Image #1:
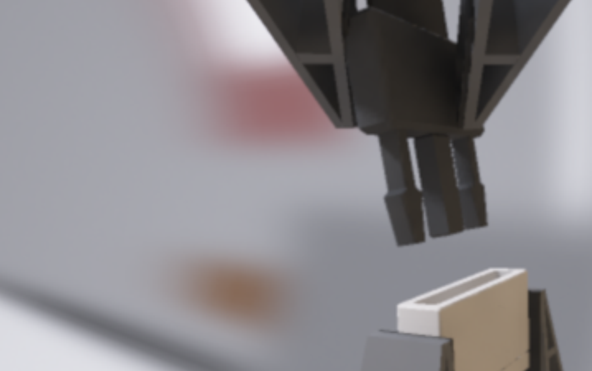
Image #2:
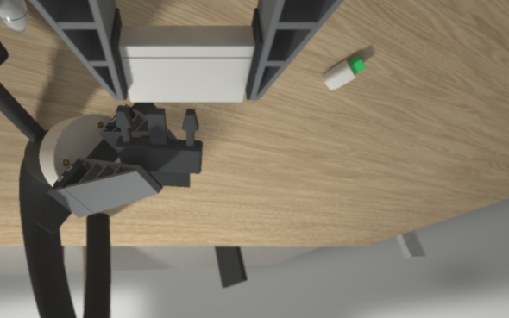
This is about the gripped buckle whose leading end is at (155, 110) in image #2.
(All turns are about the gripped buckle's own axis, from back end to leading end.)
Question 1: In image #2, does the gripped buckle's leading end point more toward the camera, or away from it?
toward
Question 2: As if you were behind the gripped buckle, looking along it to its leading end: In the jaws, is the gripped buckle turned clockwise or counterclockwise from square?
clockwise
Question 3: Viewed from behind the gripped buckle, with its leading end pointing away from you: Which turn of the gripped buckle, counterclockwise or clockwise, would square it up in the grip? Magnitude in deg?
counterclockwise, 28.7 degrees
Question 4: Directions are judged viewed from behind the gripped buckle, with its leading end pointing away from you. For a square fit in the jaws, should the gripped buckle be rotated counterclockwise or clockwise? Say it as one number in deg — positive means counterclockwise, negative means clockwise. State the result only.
28.7
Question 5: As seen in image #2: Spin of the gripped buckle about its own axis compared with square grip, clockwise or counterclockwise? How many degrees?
counterclockwise, 28.7 degrees
